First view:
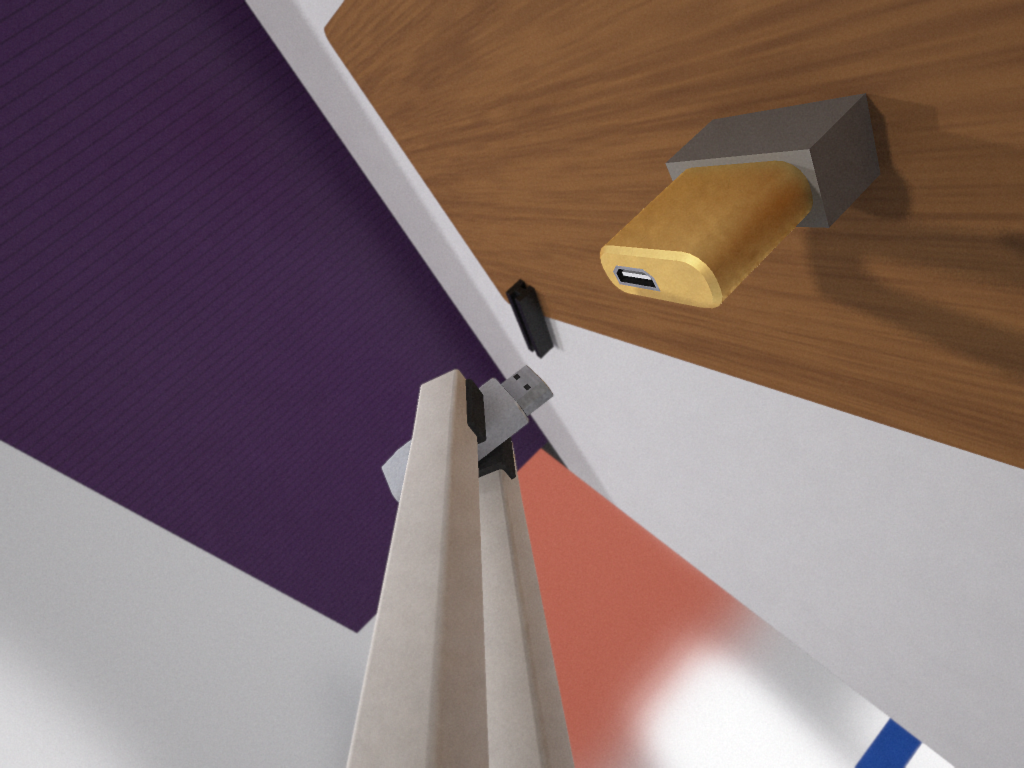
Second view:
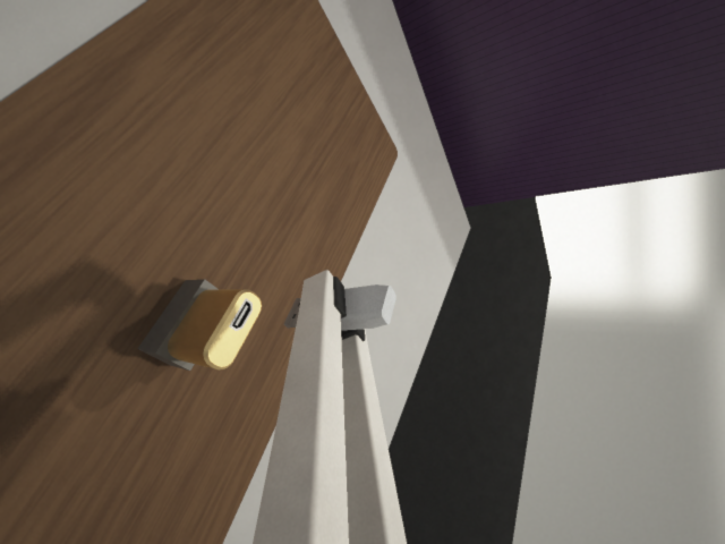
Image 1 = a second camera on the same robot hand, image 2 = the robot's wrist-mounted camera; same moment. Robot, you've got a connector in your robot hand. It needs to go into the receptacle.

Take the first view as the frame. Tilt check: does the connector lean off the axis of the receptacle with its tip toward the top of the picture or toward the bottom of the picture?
down

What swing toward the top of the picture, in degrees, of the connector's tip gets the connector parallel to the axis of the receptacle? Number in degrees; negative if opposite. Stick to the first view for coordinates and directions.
7

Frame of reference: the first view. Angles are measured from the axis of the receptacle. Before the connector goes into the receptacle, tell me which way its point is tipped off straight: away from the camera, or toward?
Toward

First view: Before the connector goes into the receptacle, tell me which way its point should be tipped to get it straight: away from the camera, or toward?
Away

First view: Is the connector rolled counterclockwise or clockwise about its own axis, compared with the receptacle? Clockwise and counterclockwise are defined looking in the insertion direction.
clockwise

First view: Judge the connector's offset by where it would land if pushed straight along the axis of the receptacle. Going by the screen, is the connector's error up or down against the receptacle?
The error is down on the screen.

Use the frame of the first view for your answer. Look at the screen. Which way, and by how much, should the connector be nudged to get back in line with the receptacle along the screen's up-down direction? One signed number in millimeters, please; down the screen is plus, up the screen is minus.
-1.5 mm

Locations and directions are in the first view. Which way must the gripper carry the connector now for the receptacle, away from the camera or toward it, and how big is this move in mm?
Toward the camera, 2.2 mm.

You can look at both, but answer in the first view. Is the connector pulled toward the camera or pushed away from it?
pushed
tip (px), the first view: [538, 377]
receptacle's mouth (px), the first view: [634, 277]
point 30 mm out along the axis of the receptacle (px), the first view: [558, 350]
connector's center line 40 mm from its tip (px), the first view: [416, 471]
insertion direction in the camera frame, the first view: [0.71, -0.68, 0.19]
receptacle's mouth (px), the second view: [242, 315]
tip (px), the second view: [292, 314]
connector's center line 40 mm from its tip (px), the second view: [372, 306]
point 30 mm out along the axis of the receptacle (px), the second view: [282, 318]
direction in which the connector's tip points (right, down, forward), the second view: [-0.86, 0.12, 0.50]
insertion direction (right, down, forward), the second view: [-0.80, 0.02, 0.60]
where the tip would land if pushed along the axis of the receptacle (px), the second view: [240, 311]
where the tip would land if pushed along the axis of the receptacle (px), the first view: [635, 283]

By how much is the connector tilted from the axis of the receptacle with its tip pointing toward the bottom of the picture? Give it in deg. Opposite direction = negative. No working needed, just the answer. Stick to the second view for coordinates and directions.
7
